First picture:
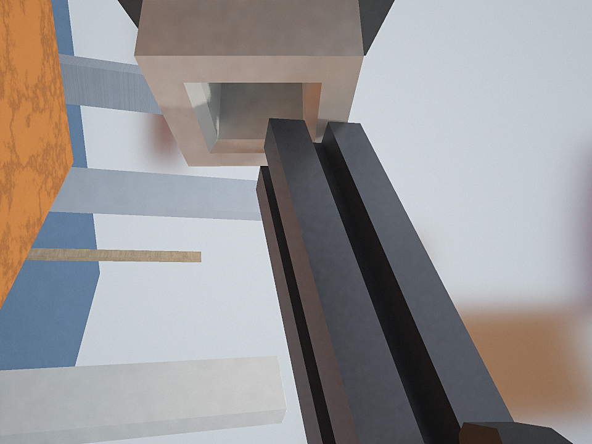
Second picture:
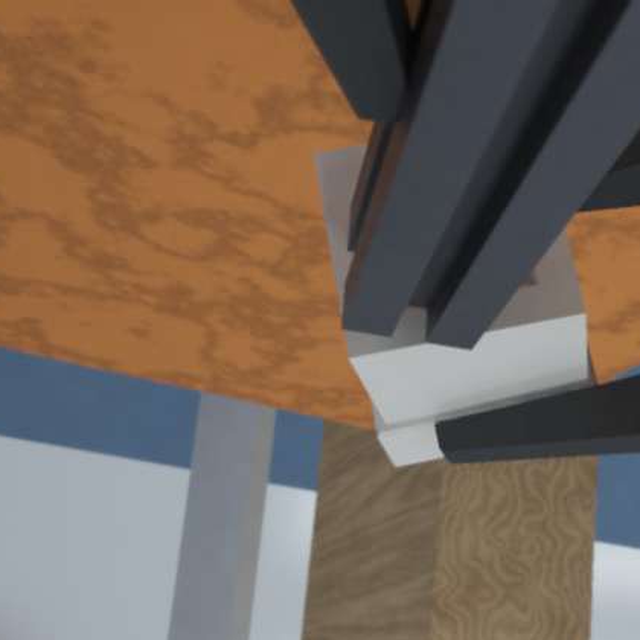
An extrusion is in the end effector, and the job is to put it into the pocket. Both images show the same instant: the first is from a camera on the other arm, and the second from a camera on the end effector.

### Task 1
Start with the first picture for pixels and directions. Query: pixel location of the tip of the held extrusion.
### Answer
(305,157)
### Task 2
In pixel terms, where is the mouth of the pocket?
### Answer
(257,122)
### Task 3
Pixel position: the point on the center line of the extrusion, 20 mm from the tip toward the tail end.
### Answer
(337,253)
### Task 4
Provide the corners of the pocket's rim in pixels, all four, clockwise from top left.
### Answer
(199,91), (308,91), (304,147), (217,148)
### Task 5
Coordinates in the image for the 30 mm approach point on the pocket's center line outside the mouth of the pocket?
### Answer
(254,314)
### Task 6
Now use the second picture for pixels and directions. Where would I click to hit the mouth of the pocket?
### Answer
(447,231)
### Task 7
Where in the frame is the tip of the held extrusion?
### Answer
(412,279)
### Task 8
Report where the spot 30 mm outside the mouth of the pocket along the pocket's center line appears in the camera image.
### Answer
(399,50)
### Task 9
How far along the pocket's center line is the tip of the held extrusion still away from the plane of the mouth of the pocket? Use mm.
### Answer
4 mm
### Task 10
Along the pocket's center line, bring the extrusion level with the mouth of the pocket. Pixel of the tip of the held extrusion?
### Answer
(417,294)
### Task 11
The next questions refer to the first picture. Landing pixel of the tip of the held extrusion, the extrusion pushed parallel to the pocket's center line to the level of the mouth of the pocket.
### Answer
(304,139)
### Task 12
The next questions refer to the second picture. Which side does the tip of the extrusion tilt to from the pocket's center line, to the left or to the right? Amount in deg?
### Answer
18° left
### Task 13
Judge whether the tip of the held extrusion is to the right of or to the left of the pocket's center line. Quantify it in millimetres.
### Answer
6 mm left
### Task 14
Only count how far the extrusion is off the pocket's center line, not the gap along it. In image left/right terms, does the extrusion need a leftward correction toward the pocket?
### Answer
No
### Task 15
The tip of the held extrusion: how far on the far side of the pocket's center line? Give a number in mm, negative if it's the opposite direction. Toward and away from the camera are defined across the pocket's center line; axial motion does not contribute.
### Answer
-7
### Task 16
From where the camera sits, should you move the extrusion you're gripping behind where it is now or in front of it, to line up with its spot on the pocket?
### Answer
Behind
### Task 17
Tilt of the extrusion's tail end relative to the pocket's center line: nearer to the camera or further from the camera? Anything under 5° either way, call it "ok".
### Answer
Nearer
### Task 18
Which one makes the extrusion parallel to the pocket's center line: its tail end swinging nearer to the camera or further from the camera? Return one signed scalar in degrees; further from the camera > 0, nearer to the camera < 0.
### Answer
+13
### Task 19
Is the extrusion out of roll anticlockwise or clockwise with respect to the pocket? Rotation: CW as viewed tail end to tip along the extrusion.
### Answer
Clockwise
